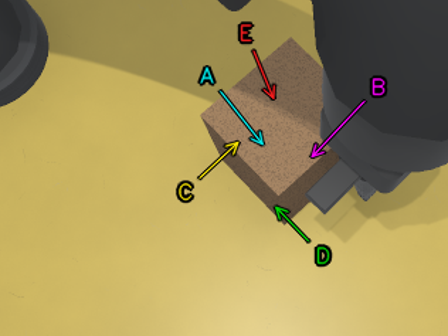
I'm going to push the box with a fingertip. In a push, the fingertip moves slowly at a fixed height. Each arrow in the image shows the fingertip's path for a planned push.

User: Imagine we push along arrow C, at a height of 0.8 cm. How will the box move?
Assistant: It slides, and turns clockwise by about 30° (seen from above).
